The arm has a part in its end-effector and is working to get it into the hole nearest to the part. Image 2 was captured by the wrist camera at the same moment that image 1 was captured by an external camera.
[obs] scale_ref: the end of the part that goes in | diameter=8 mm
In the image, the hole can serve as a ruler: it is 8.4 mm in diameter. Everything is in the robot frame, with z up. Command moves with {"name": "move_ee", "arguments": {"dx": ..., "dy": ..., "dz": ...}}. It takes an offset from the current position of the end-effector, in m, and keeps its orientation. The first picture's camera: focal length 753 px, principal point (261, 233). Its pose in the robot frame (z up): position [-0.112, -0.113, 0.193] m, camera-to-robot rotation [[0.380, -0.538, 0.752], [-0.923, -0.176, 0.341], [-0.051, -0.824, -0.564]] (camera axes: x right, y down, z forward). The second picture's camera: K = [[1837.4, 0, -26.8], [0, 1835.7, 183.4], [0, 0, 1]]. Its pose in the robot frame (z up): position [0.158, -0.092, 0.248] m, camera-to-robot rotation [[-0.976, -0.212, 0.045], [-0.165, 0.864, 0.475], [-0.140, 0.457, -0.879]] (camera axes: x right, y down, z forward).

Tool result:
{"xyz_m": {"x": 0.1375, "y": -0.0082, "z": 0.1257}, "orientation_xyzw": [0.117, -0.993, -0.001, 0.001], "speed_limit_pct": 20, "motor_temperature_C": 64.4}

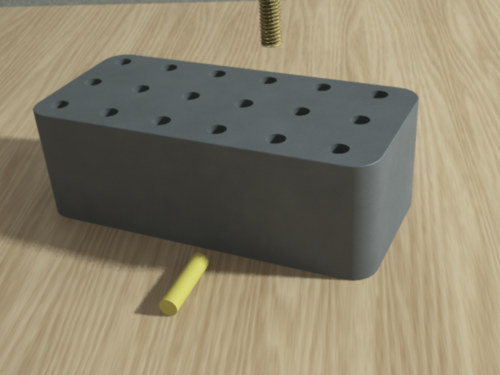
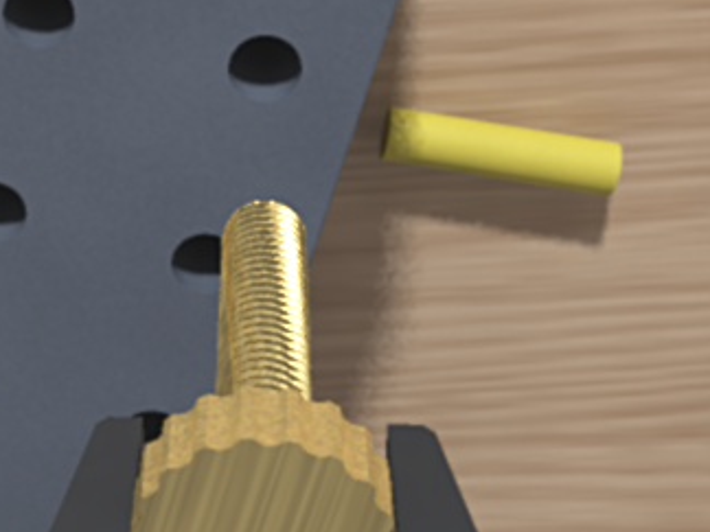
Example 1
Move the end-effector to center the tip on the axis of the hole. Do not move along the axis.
{"name": "move_ee", "arguments": {"dx": 0.0000, "dy": -0.0002, "dz": 0.0000}}
